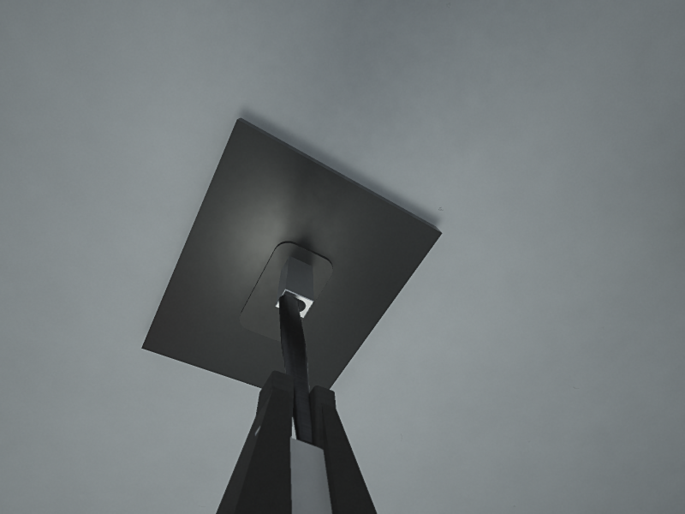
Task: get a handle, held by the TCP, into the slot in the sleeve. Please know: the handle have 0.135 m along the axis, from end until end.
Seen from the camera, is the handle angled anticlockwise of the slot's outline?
No

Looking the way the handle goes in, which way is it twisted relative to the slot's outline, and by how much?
Clockwise, 6°

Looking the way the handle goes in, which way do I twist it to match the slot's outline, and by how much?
Counterclockwise, 6°

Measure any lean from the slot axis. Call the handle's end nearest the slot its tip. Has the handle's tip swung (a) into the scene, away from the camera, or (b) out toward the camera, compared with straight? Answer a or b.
a

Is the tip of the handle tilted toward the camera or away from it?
away

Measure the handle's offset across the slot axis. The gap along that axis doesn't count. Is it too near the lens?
Yes

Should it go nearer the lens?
No

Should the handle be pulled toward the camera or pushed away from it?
pushed

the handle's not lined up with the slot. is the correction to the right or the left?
to the right

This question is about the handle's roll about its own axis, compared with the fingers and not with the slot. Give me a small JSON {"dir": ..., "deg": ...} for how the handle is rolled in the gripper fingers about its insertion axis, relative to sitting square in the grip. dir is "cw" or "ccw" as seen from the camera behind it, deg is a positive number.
{"dir": "cw", "deg": 6}

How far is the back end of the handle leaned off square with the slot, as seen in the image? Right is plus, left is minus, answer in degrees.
5°

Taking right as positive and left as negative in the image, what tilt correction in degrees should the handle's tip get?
5°

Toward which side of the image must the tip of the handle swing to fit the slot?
Right
